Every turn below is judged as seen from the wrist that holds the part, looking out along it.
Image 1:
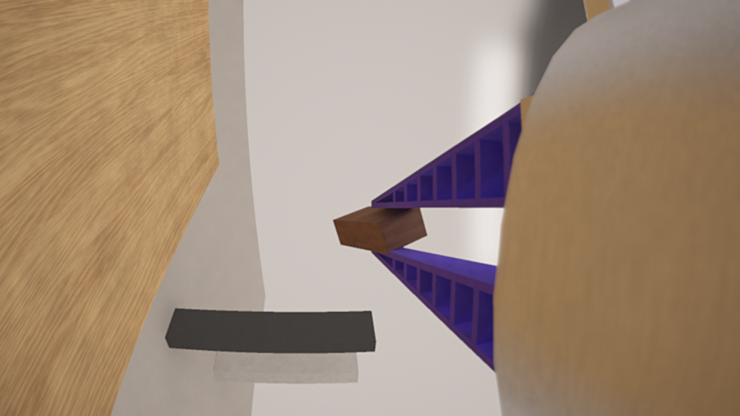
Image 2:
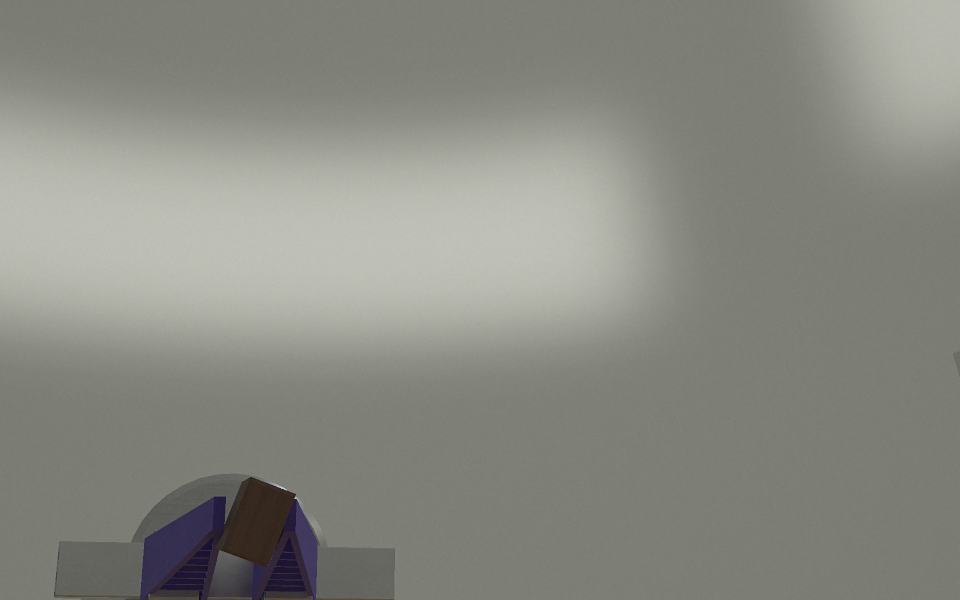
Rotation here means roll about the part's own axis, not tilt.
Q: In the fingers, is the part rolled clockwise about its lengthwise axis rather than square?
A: No

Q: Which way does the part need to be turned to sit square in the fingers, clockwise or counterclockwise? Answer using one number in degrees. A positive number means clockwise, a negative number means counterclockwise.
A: 19
